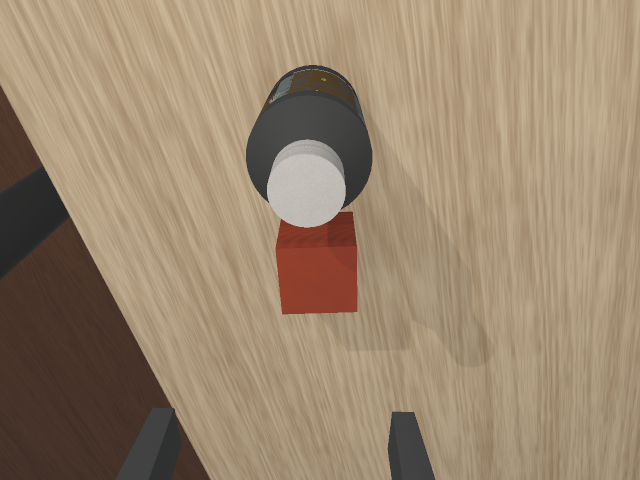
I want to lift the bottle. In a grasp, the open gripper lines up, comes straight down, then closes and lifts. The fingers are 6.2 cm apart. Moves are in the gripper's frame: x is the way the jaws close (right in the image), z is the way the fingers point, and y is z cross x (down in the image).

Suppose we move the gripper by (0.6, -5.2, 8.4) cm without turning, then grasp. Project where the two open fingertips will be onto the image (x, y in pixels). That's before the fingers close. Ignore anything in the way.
(235, 162) and (391, 164)

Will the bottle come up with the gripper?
Yes.
